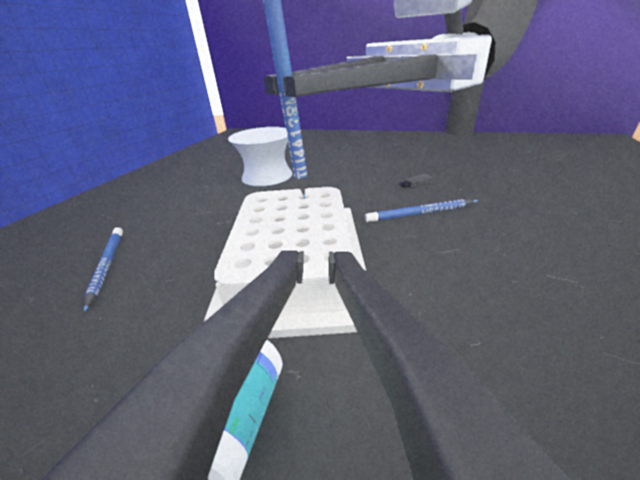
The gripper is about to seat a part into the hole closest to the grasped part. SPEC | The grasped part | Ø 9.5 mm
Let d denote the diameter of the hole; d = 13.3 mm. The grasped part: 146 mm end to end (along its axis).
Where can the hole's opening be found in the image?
[302, 242]
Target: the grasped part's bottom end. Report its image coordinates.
[304, 199]
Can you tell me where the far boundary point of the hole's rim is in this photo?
[301, 238]
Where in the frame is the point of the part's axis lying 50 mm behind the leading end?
[293, 133]
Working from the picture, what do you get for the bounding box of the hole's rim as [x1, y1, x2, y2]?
[294, 238, 310, 247]
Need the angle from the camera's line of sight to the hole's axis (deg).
57°
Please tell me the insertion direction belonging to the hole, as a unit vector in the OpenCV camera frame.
[0.06, 0.84, 0.54]
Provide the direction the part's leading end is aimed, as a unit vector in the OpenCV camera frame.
[0.12, 0.83, 0.55]
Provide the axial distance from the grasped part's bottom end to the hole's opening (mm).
39 mm
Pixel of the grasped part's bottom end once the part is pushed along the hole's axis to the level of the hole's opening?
[308, 241]
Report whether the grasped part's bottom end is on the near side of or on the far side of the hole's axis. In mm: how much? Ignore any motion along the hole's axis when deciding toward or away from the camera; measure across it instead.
Far side, 1 mm
